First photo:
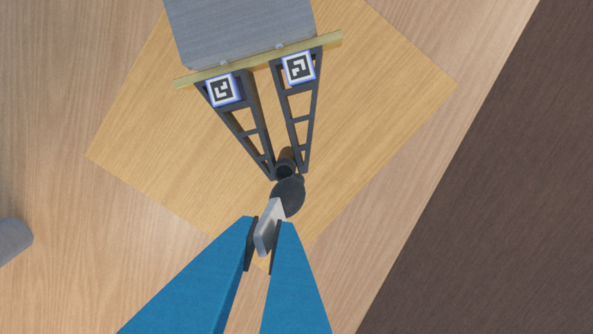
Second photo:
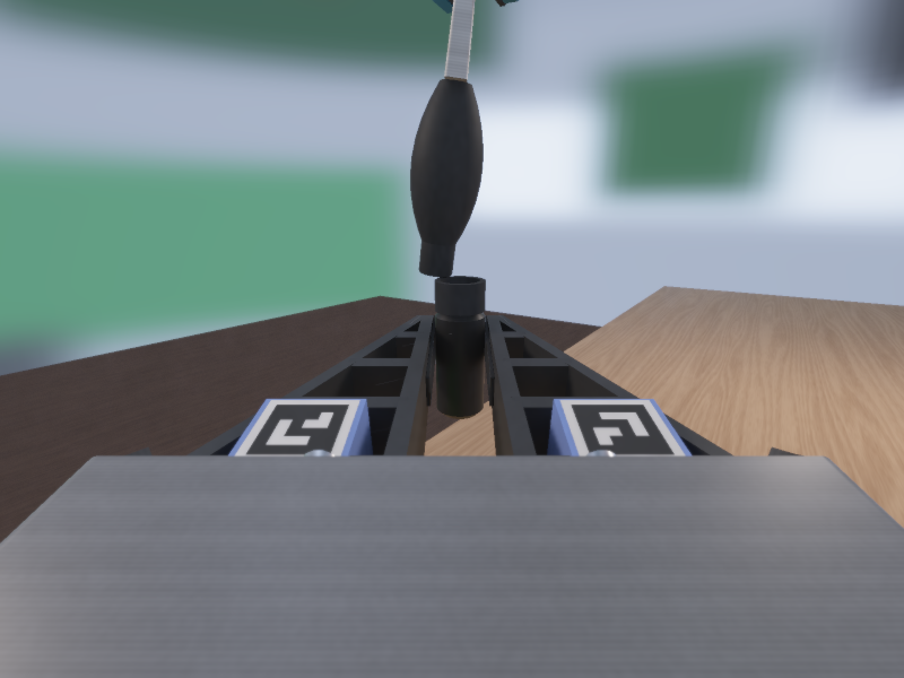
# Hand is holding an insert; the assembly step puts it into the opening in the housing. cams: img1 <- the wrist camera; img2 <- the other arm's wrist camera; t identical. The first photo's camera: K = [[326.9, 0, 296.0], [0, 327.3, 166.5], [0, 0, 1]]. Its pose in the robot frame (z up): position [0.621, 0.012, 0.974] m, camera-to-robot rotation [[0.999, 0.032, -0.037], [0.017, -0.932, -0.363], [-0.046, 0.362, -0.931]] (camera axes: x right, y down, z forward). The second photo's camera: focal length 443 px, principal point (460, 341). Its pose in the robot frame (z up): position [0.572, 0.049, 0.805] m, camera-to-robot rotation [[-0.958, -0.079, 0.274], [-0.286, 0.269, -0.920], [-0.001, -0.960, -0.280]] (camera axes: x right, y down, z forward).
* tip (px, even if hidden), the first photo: (297, 180)
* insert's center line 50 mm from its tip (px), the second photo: (457, 68)
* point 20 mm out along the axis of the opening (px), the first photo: (280, 185)
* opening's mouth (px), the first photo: (284, 173)
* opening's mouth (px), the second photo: (460, 280)

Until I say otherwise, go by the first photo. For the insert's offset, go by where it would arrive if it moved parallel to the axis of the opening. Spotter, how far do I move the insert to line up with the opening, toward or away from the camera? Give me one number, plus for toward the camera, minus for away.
+2.3 mm
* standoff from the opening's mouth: 1.0 mm
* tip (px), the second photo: (435, 272)
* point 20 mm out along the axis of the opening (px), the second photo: (460, 202)
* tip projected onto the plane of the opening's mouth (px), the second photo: (435, 276)

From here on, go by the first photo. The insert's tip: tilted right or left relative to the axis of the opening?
right

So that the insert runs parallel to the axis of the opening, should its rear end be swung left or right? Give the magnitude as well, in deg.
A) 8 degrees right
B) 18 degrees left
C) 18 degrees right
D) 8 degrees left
A
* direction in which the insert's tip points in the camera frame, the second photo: [-0.13, 0.92, 0.38]
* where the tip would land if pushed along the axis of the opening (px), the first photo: (297, 179)

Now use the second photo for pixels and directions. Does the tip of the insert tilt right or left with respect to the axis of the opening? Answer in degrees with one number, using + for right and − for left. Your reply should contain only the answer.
-7
